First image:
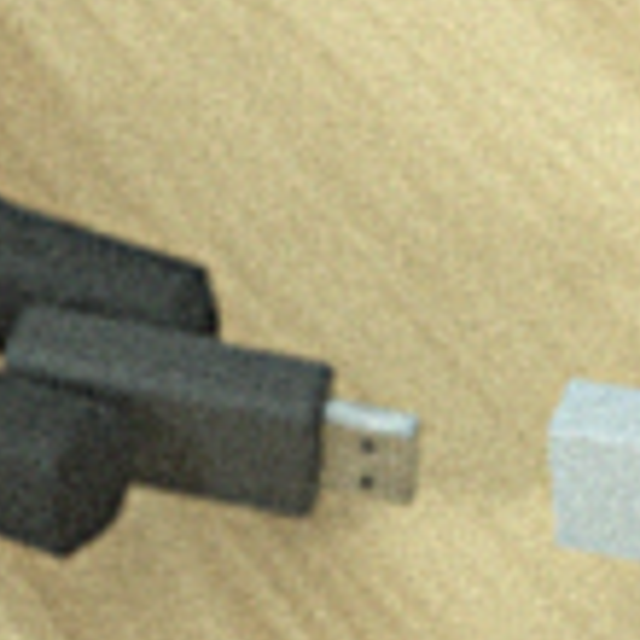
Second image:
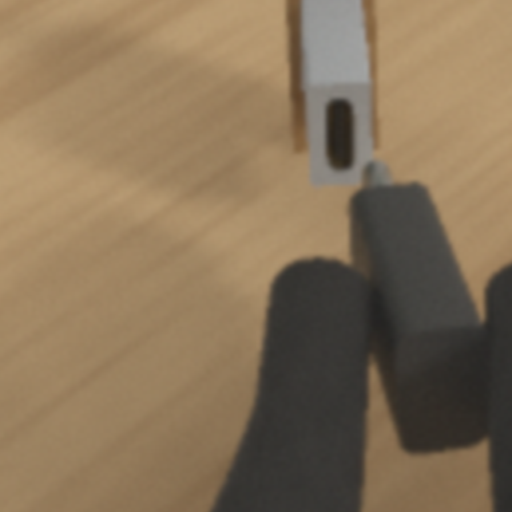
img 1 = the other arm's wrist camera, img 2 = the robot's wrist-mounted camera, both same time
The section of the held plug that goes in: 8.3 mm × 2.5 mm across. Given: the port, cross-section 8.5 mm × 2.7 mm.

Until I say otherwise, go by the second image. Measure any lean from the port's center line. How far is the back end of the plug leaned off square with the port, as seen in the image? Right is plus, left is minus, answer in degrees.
7°
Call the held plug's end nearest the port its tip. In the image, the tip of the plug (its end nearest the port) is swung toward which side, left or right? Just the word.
left
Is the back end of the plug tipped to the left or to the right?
right
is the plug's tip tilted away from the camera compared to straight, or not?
yes
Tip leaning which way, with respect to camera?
Away from the camera.
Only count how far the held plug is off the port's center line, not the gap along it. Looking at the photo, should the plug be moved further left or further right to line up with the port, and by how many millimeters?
Further left, 3 mm
